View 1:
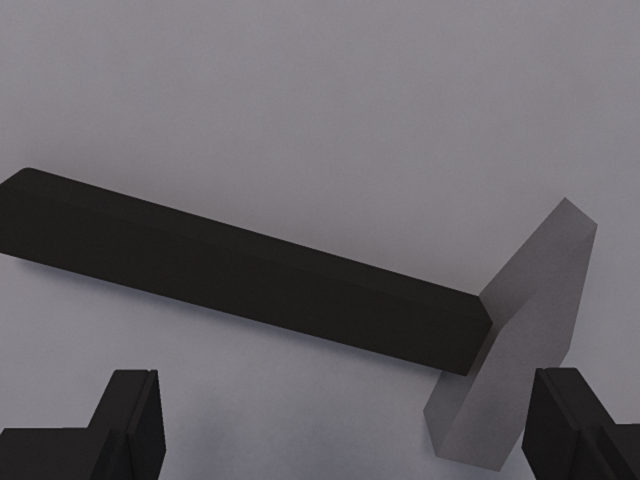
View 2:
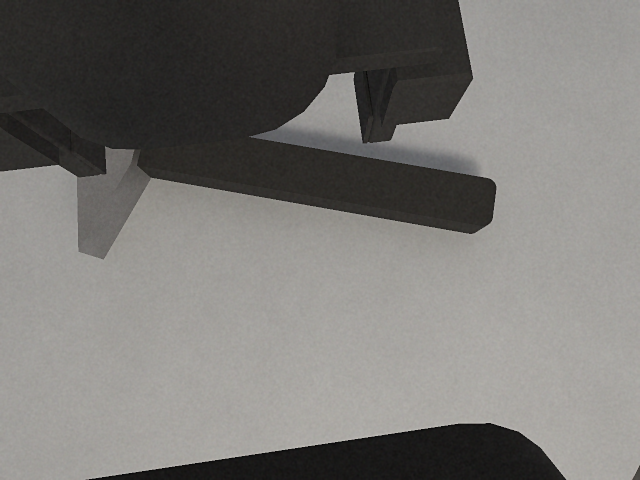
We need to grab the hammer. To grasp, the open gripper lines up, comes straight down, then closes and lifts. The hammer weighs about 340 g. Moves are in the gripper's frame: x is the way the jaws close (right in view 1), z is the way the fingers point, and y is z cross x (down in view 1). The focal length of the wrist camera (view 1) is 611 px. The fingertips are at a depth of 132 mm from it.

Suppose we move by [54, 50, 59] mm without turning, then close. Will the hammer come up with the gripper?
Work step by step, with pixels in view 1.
Open fingertips: [371, 415] and [601, 414]
Their height above the table: 15 mm
Way in: clear.
The fingers overlap it by 8 mm from their tips.
Width at the pads: 29 mm
Once gripped, the pads press on it head-on.
Weight: about 340 g
Center of mass: [479, 349], 24 mm horizontally from the middle of where it's gripped
The pads can hold that.
Answer: Yes.

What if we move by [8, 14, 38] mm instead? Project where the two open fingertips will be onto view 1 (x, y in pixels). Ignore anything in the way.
[225, 362] and [503, 361]
